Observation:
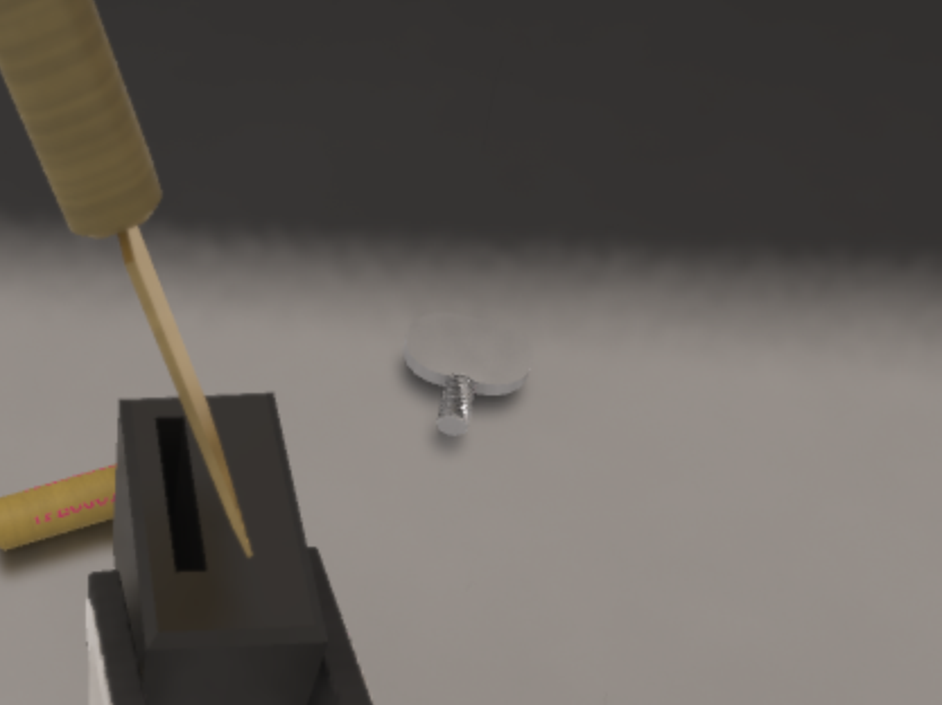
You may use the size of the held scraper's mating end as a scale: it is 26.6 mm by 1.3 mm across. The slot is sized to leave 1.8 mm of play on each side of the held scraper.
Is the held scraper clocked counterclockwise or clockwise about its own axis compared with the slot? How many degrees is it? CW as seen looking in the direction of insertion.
4° counterclockwise
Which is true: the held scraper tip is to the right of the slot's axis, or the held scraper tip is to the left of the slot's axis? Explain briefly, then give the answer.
Leading end at (233, 496), slot at (179, 490)
Gap along the axis ≈ 8.2 mm
Pushed straight in, it lands at (228, 527)
Its miss has a component of 52.9 px right
Scale that way ≈ 6.45 px/mm
Offset = 52.9 / 6.45 = 8.2 mm
So: Right
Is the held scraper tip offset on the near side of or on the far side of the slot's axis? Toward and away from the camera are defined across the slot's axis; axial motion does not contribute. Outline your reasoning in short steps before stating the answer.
Leading end at (233, 496), slot at (179, 490)
Gap along the axis ≈ 8.2 mm
Pushed straight in, it lands at (228, 527)
Its miss has a component of 29.5 px to the near side
Scale that way ≈ 5.21 px/mm
Offset = 29.5 / 5.21 = 5.7 mm
So: Near side
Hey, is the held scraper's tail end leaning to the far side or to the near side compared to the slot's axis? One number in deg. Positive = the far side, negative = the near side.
5
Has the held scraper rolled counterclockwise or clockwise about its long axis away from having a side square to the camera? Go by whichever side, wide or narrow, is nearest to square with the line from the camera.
Clockwise
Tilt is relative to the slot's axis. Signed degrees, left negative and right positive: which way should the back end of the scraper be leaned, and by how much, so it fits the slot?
+21°
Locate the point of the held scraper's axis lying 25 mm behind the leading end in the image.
(185, 377)
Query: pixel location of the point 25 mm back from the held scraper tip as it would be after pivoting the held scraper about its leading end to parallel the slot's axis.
(252, 388)
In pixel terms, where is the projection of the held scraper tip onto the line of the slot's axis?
(183, 459)
